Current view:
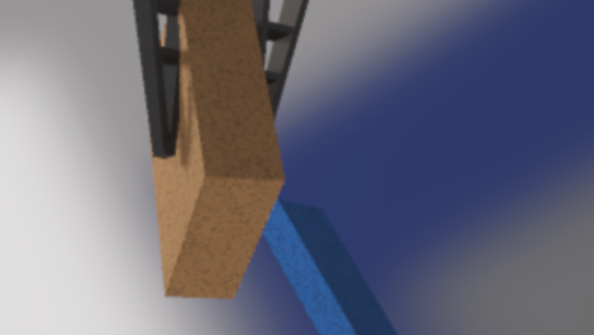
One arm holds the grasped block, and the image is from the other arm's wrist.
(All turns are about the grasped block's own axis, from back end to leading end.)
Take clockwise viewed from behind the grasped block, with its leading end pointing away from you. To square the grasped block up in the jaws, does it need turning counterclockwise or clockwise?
Counterclockwise
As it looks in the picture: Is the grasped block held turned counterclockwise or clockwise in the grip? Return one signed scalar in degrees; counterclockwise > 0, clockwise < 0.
17.3
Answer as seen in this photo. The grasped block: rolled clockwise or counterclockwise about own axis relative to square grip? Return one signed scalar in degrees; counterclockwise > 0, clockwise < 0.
17.3
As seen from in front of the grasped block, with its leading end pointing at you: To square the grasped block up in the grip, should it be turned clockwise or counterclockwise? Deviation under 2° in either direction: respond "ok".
Clockwise
